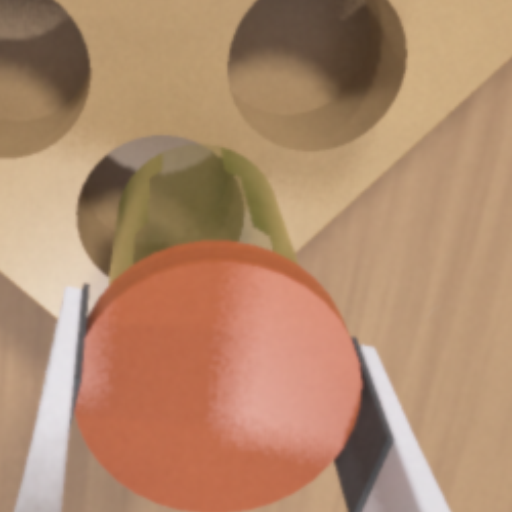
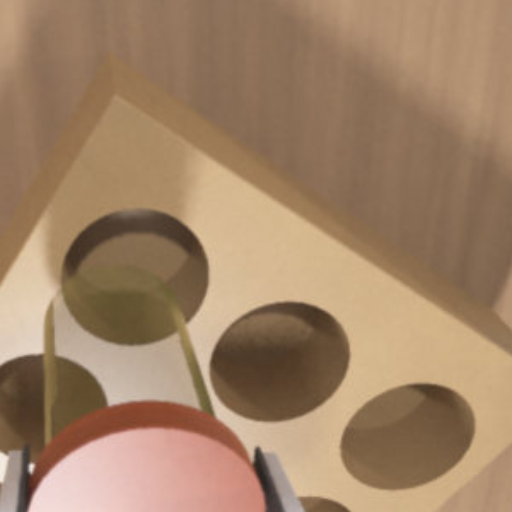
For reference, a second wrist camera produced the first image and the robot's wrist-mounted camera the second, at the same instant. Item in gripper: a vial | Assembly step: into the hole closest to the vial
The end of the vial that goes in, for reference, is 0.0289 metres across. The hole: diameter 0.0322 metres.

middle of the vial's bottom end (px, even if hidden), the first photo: (197, 221)
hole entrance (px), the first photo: (160, 217)
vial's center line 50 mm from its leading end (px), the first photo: (210, 349)
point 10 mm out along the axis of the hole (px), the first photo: (162, 236)
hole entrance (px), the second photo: (134, 280)
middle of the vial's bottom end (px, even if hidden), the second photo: (112, 326)
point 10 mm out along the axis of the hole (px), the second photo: (137, 301)
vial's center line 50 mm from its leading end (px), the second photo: (137, 474)
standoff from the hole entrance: 12.1 mm
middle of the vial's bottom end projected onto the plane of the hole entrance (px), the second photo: (110, 301)
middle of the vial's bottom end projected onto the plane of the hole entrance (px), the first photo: (192, 198)
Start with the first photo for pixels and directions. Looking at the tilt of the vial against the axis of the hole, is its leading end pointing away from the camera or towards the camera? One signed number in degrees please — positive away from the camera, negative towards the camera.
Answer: 1.1
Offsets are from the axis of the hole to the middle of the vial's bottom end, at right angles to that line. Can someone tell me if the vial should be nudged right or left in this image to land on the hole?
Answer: It should be nudged left.
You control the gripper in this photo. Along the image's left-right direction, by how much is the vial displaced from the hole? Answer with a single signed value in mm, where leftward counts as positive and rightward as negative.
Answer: -6.6 mm
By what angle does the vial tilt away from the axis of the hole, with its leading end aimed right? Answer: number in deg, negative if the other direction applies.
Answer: 2.3
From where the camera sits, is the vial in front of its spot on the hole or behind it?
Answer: in front
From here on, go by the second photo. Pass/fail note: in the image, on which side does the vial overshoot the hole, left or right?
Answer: Left
